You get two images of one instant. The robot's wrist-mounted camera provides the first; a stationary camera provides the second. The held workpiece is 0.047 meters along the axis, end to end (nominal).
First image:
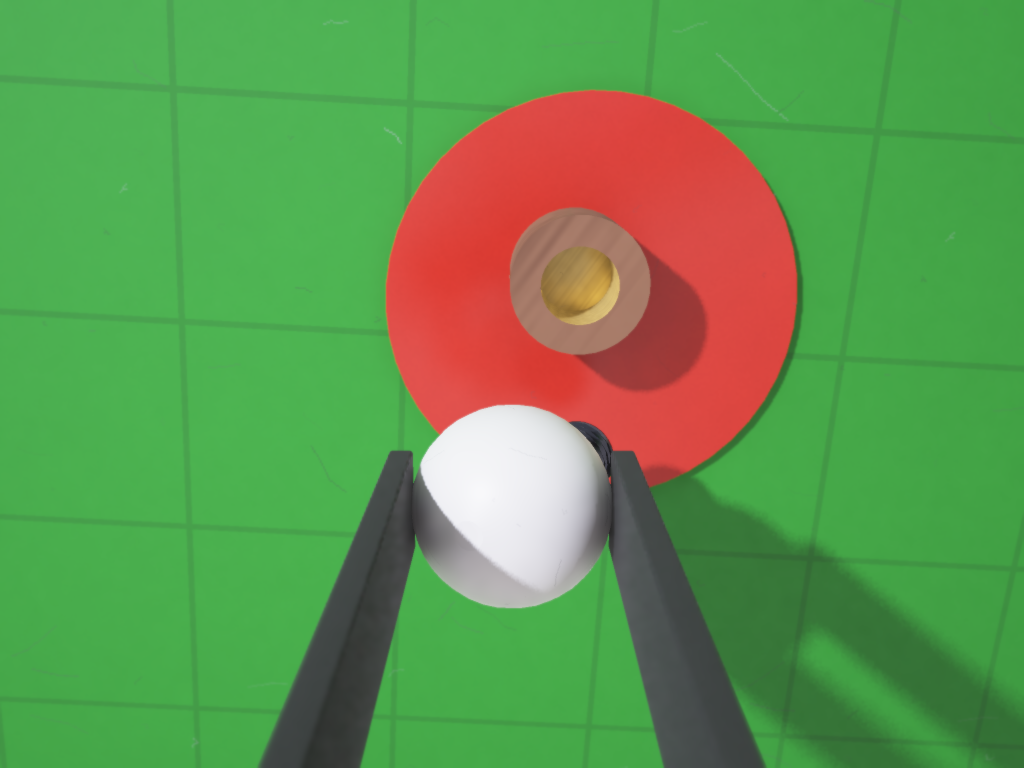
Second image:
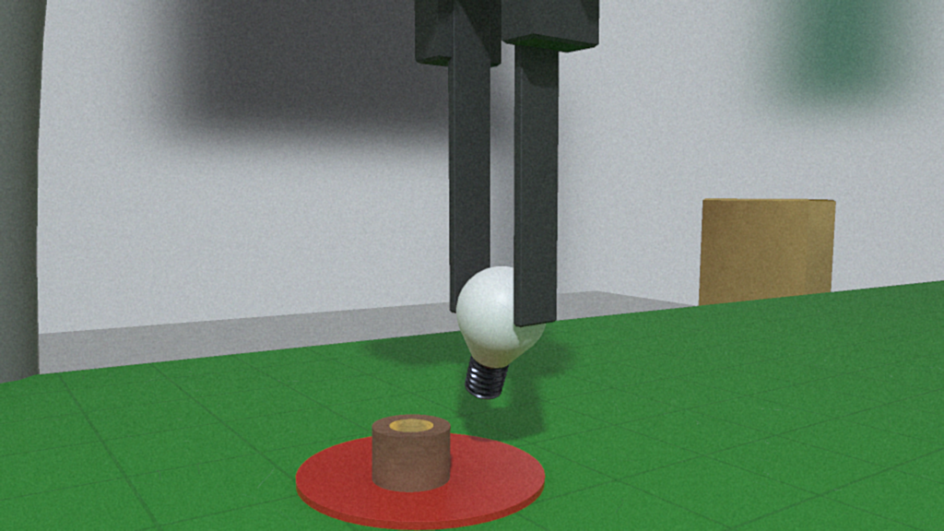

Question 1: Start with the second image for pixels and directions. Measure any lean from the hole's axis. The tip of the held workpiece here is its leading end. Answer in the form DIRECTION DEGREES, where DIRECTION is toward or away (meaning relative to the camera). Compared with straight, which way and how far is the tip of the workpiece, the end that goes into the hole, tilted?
away 22

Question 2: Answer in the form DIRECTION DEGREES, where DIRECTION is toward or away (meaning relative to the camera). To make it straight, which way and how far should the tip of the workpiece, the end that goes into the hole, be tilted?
toward 22

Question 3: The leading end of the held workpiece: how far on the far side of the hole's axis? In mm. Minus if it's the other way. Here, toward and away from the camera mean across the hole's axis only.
18

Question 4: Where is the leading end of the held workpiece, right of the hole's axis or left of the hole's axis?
right

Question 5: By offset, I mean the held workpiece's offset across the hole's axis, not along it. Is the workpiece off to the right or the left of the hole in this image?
The right
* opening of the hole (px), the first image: (580, 286)
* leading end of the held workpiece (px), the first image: (579, 456)
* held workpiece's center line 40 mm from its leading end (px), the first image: (489, 520)
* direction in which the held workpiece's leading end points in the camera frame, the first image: [0.39, -0.16, 0.91]
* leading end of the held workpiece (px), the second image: (482, 388)
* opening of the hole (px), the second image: (411, 425)
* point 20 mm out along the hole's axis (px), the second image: (411, 365)
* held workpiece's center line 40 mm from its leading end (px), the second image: (507, 290)
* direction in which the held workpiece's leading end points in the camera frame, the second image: [-0.19, 0.88, 0.44]
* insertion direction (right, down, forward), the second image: [-0.01, 1.00, 0.08]
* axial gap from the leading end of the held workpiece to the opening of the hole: 8 mm
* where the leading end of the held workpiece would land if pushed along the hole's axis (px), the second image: (482, 410)
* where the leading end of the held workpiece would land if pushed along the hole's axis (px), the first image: (576, 442)

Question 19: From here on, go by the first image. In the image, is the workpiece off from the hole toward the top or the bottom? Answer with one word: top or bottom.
bottom

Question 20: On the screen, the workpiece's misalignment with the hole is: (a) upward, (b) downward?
(b) downward
